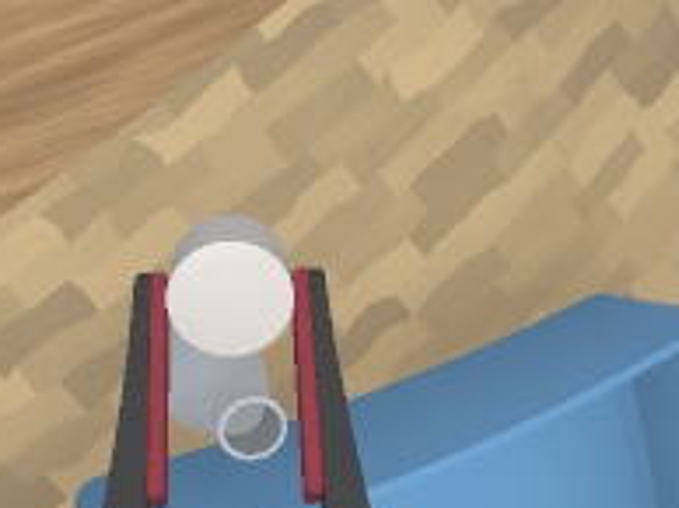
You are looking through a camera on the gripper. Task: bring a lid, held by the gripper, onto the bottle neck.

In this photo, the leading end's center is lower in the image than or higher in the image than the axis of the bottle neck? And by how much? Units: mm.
Higher, 26.8 mm

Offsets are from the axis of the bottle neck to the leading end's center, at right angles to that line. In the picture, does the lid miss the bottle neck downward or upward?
It misses upward in the picture.

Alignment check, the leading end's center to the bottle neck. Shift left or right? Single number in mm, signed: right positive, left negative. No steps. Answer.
+4.7

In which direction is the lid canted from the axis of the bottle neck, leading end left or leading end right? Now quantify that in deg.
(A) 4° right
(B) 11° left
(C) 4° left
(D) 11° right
D

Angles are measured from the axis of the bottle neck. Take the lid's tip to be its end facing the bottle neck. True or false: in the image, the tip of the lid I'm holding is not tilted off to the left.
True

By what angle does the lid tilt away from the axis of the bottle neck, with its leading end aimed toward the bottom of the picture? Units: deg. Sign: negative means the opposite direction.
-11

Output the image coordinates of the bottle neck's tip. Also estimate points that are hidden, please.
(253, 428)

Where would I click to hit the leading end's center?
(229, 267)

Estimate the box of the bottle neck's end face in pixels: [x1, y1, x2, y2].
[218, 396, 287, 460]

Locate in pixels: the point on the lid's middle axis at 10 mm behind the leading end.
(229, 290)

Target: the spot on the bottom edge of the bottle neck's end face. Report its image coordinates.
(252, 460)

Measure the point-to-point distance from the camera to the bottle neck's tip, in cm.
15.0 cm

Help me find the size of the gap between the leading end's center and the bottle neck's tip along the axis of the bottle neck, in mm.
4.6 mm

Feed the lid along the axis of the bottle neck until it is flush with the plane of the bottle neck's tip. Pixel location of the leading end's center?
(222, 264)
